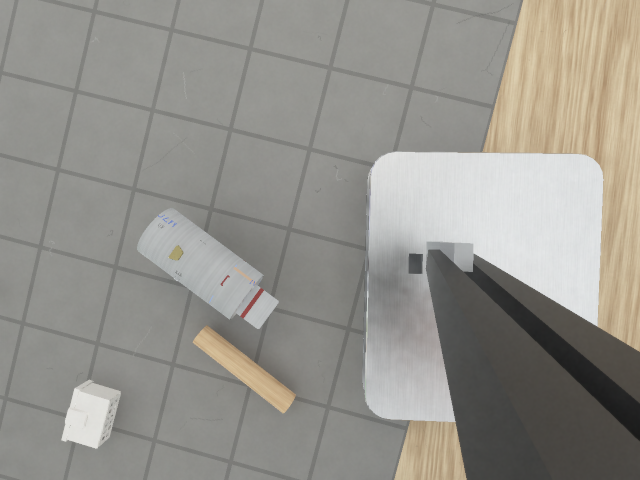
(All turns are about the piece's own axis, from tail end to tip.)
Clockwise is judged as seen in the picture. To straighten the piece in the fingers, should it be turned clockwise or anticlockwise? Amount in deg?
0°
